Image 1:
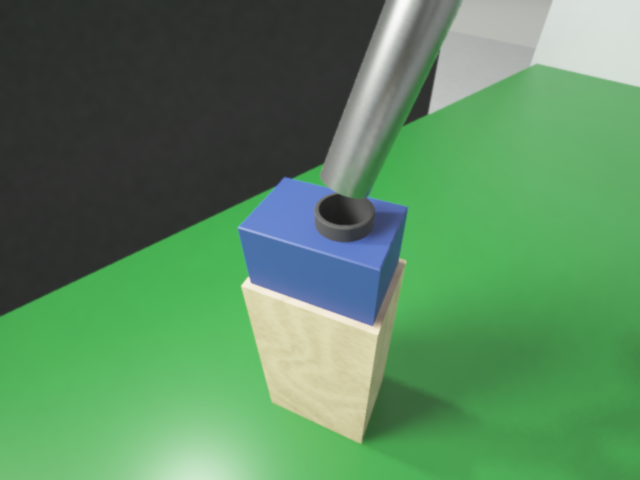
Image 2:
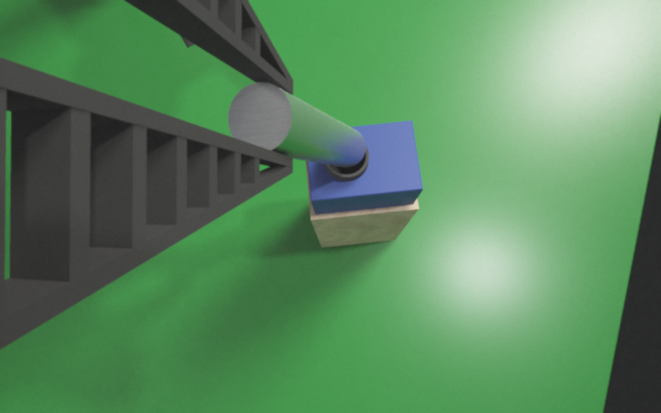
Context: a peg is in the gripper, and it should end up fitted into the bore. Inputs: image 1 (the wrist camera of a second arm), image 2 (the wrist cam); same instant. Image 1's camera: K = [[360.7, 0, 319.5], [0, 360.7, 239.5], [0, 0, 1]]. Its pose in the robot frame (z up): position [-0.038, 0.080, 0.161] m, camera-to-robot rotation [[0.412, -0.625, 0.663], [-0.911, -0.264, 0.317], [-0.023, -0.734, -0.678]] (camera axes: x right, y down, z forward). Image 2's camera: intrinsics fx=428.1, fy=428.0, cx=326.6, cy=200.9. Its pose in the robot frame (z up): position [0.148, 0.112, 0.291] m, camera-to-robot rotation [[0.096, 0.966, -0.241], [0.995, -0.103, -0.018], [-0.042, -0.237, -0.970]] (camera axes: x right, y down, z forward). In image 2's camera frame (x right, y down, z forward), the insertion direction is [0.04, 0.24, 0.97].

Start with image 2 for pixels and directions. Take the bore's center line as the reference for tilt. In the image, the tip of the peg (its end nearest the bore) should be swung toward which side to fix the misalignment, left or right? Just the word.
left
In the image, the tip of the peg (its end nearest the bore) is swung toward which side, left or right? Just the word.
right
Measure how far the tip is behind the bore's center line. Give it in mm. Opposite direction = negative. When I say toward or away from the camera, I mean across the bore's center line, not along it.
0
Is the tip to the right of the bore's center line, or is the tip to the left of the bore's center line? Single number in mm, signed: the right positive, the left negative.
0
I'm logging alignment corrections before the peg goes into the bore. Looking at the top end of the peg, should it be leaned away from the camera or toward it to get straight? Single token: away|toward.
away
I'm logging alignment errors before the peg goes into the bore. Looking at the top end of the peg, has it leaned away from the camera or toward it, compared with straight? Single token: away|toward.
toward
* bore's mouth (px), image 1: (344, 208)
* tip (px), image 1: (345, 183)
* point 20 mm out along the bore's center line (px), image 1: (345, 165)
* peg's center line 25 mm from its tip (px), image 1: (372, 121)
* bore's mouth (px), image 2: (346, 156)
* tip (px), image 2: (346, 147)
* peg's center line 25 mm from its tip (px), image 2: (333, 143)
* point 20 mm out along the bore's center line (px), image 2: (346, 142)
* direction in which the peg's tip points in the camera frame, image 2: [0.29, -0.04, 0.96]
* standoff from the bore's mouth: 12 mm
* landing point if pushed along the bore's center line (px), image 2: (346, 155)
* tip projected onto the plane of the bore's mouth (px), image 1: (344, 208)
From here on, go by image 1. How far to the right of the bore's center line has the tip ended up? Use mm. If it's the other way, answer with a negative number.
0
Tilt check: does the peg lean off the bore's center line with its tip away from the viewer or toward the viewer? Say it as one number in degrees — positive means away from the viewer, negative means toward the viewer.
-8
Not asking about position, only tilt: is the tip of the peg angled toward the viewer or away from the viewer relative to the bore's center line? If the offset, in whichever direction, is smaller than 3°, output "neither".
toward
